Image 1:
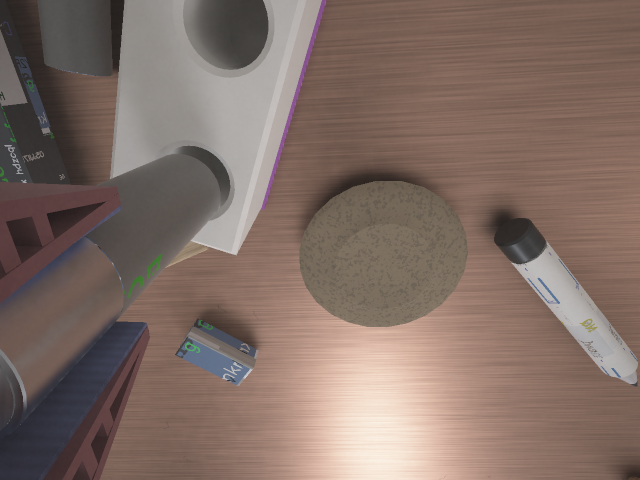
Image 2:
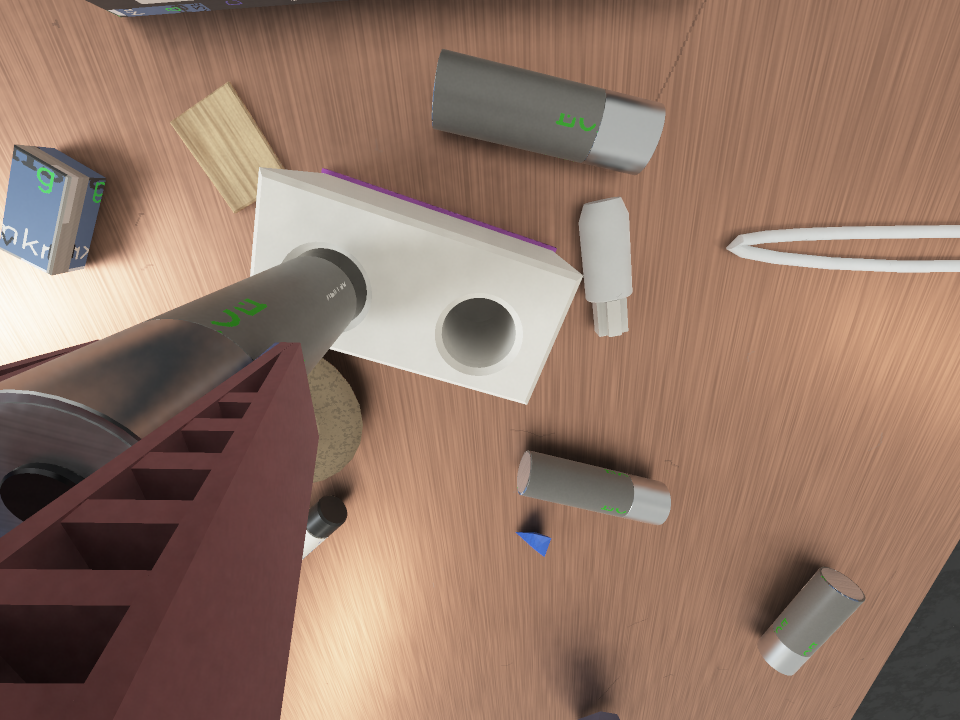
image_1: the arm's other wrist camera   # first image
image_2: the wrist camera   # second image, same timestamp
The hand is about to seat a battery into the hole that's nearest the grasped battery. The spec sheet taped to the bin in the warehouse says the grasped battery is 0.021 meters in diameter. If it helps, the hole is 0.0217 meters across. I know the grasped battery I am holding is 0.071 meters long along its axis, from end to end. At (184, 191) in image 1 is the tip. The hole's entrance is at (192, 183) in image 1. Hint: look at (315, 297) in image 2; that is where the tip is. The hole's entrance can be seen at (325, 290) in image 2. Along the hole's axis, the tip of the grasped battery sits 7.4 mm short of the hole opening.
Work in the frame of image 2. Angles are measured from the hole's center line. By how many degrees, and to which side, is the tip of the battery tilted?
2° to the left
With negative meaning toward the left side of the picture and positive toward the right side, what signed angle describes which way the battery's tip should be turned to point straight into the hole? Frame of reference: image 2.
+2°
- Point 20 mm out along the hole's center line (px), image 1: (164, 206)
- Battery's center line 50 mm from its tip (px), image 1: (57, 280)
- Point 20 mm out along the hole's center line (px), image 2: (294, 311)
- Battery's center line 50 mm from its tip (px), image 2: (193, 389)
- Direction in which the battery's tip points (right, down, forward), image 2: [-0.04, -0.41, 0.91]
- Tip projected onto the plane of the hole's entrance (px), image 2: (325, 290)
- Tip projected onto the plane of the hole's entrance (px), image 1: (193, 183)
